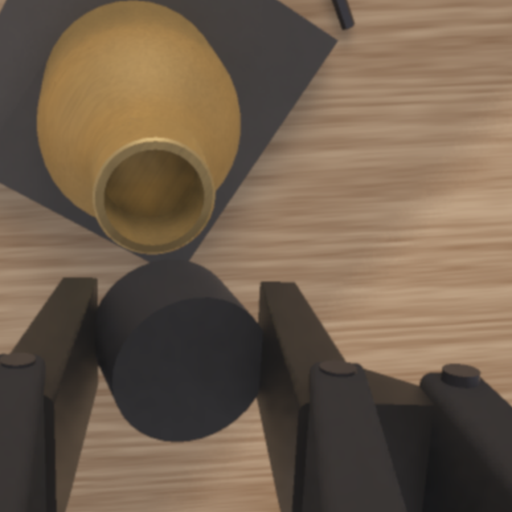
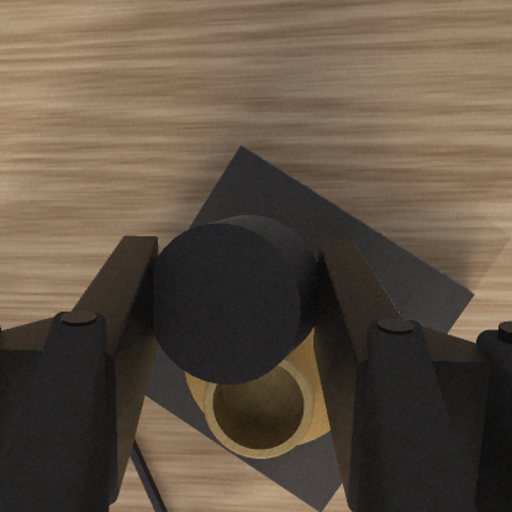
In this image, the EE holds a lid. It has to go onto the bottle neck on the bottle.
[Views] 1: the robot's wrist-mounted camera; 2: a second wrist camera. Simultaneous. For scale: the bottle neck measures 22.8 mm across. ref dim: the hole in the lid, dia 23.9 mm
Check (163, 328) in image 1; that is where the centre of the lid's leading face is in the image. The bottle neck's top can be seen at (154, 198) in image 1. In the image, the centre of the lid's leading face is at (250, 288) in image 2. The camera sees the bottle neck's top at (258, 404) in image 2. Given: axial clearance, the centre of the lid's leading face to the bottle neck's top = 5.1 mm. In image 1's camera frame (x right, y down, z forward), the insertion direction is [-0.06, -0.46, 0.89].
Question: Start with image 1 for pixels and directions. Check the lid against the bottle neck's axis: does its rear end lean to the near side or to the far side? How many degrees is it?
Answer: 0°

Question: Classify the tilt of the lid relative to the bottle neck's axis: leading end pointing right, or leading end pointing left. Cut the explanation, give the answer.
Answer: left

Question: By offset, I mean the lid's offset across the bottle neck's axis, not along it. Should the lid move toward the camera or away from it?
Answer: toward

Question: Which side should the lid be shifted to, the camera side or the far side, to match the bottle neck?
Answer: The camera side, 24.4 mm.

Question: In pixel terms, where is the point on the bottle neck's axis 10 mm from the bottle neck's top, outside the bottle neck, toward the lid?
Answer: (158, 218)

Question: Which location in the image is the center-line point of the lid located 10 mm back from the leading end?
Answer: (178, 352)

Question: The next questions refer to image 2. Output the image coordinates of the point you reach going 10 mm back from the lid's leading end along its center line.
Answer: (234, 297)

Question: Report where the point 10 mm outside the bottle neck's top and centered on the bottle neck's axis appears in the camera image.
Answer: (253, 419)

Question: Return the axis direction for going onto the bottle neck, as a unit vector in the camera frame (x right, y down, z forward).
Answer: [0.15, -0.10, 0.98]

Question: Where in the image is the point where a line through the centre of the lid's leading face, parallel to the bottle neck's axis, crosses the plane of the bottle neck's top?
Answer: (253, 285)

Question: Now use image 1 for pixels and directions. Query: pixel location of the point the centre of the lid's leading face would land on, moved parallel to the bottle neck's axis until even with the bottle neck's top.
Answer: (161, 315)

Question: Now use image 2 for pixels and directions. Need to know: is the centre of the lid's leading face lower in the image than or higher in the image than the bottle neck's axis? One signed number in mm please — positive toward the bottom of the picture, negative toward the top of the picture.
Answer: -24.5

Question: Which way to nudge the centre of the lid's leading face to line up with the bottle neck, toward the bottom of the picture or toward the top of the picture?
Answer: down
